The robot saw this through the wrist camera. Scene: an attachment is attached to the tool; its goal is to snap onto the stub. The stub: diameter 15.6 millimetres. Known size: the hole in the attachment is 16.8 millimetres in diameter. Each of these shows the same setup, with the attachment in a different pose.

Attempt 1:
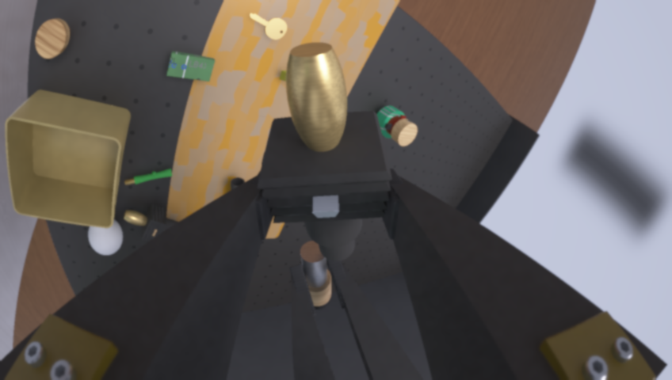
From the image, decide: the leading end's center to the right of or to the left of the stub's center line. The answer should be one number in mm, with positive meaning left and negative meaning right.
-13.7
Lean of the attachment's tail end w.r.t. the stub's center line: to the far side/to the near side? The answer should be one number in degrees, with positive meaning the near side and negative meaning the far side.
7
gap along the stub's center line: 7.5 mm

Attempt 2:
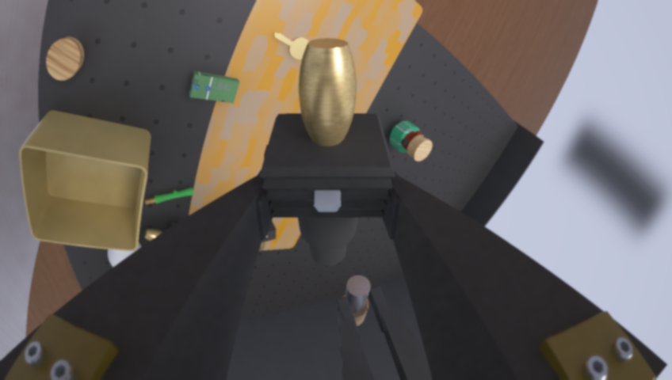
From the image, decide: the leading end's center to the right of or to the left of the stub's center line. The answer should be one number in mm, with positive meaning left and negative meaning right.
20.6
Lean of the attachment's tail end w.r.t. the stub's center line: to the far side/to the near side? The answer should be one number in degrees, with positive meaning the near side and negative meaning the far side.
3
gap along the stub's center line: 33.5 mm

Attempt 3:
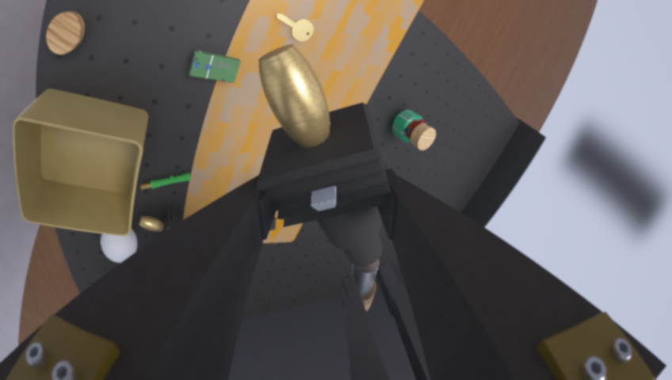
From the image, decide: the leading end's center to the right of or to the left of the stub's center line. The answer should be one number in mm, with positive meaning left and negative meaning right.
2.2
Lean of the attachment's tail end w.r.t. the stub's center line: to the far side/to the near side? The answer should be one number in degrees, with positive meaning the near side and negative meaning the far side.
6
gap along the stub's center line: 12.8 mm

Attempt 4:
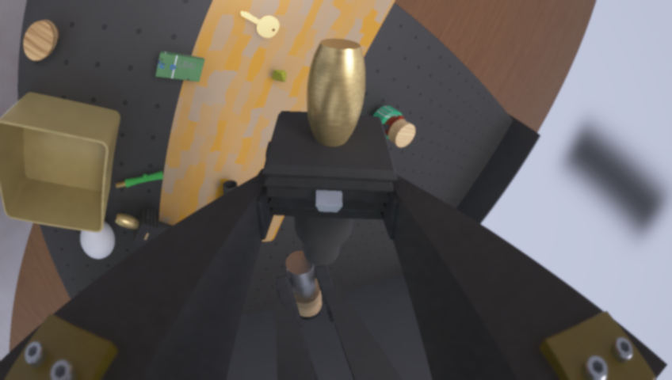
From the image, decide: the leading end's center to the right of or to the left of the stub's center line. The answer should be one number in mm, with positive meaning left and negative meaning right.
-12.6
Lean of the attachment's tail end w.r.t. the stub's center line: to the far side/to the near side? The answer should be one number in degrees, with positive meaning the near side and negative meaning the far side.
4
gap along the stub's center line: 2.8 mm

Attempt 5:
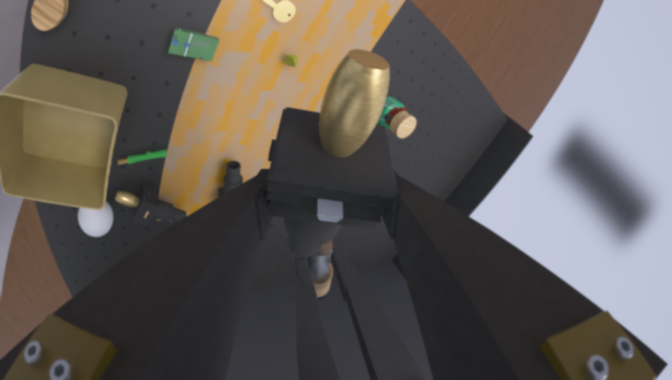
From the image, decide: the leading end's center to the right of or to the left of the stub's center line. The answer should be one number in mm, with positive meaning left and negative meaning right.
8.7
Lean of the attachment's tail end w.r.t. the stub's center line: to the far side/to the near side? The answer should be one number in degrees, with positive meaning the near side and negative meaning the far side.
7
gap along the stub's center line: 4.7 mm

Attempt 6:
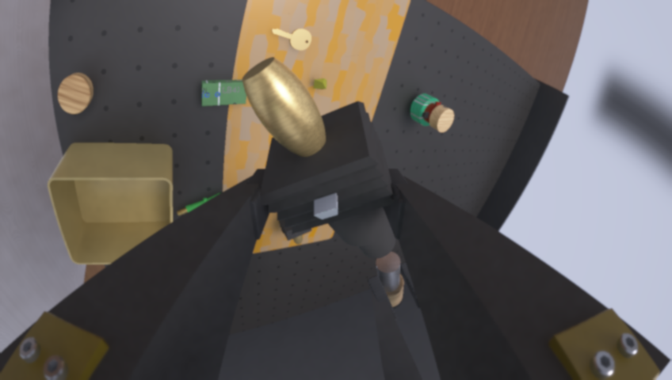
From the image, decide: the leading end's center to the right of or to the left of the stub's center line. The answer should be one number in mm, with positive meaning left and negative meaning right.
5.0
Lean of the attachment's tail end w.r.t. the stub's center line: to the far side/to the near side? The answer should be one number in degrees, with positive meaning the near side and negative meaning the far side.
4
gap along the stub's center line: 25.2 mm

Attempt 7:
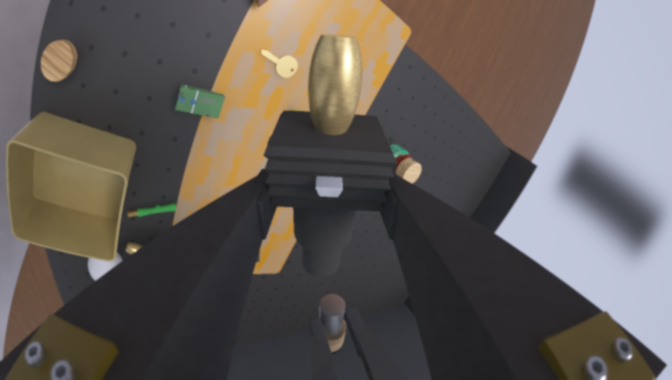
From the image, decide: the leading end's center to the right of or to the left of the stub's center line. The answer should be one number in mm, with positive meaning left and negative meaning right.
7.6
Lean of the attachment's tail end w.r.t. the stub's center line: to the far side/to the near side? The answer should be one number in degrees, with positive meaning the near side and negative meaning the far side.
0
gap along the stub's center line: 29.4 mm
